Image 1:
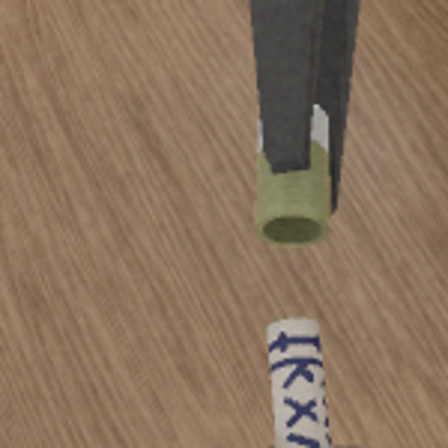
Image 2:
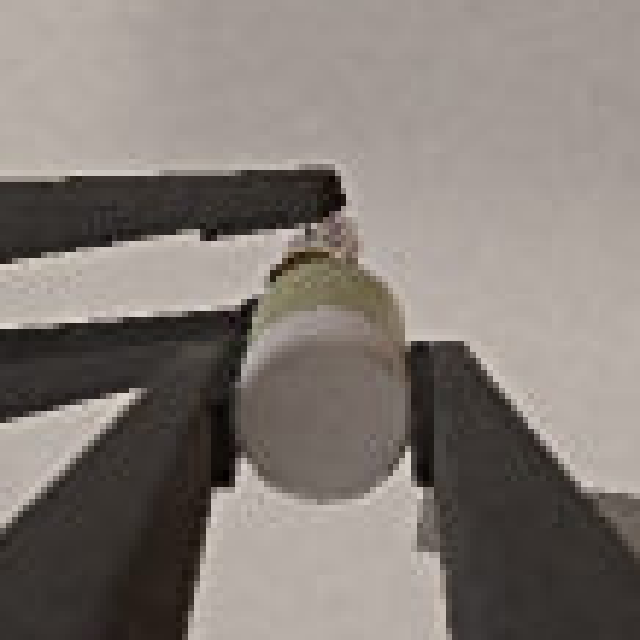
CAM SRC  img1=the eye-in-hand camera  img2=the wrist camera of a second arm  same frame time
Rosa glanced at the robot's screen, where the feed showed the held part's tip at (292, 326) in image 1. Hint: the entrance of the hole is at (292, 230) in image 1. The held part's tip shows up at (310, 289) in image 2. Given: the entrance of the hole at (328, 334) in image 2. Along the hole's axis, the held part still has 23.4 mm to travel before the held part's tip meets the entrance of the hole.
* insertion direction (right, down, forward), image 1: [-0.01, -0.96, 0.27]
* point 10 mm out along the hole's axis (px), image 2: (330, 310)
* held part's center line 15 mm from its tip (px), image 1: (299, 396)
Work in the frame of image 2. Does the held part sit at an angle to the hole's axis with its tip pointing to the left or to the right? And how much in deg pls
left, 1 deg
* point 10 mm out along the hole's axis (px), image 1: (292, 272)
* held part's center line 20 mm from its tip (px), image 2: (317, 267)
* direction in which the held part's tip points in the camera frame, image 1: [-0.10, -0.95, 0.28]
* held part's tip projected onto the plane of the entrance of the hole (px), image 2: (304, 343)
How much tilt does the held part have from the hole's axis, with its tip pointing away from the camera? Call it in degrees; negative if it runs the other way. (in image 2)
-5
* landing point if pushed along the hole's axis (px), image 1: (293, 224)
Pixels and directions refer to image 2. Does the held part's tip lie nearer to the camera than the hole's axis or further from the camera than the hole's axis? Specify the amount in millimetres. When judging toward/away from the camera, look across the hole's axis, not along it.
further, 1.2 mm
